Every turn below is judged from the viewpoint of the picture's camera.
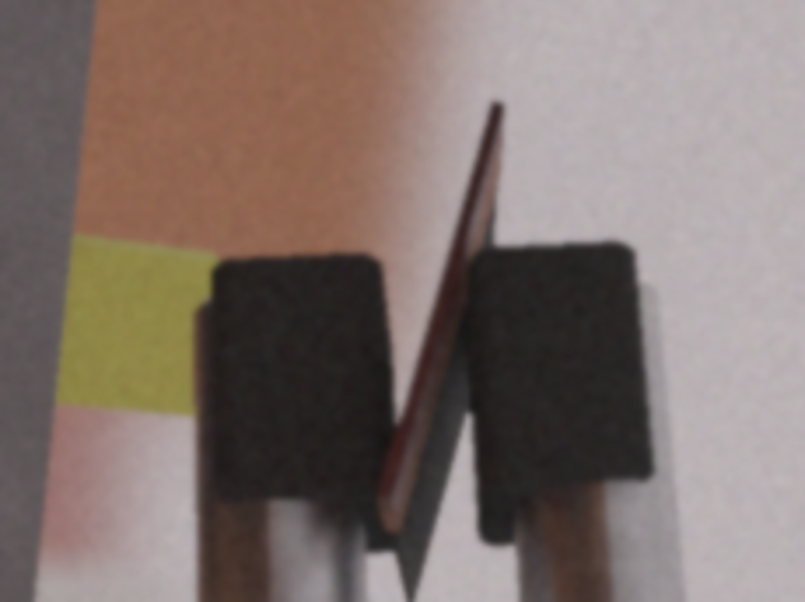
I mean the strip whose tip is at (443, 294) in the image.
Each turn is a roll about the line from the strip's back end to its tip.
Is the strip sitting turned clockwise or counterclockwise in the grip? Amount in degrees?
18° clockwise
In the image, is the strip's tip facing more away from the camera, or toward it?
Toward
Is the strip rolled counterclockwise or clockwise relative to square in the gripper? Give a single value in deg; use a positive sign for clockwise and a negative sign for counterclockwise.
18
